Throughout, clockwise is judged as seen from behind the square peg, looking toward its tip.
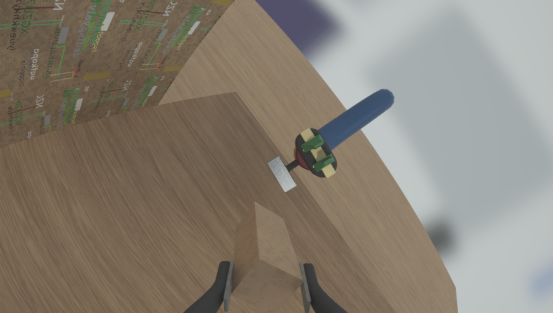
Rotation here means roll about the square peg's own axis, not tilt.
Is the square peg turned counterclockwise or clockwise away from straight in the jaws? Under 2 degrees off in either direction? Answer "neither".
clockwise
